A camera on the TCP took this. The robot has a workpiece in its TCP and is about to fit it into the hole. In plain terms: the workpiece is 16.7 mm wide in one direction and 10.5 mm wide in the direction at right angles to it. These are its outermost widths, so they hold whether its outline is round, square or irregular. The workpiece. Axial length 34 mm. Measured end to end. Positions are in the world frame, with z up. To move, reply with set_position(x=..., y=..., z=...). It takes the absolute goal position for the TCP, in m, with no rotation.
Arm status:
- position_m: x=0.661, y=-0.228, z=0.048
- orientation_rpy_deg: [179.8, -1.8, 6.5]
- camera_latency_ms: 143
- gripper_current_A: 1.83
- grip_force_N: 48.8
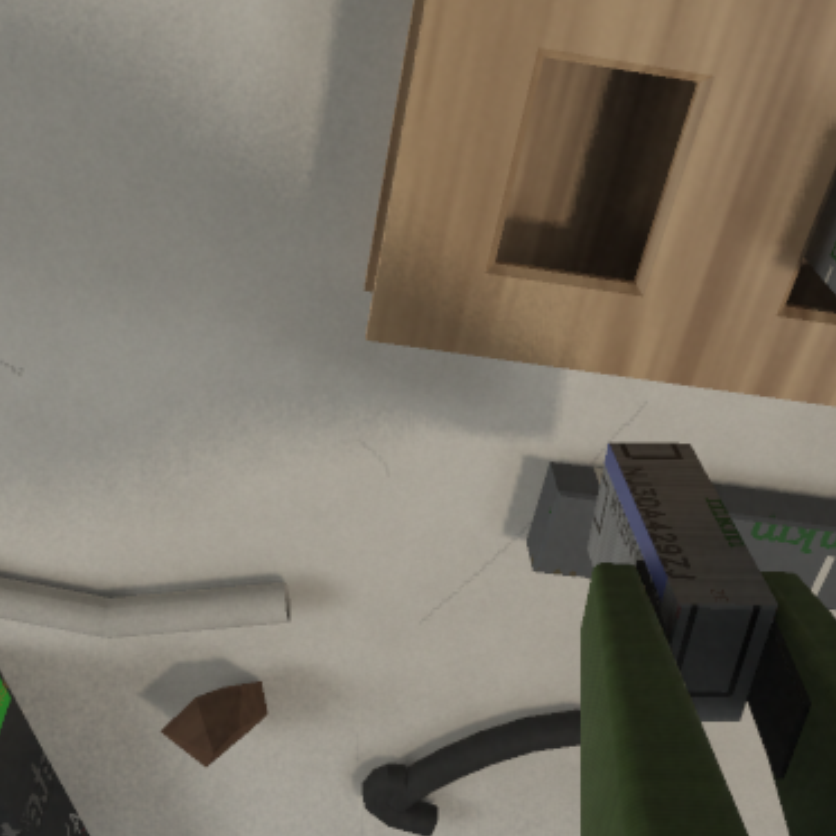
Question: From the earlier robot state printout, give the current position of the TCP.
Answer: x=0.661, y=-0.228, z=0.048

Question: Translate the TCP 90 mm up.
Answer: set_position(x=0.661, y=-0.228, z=0.138)
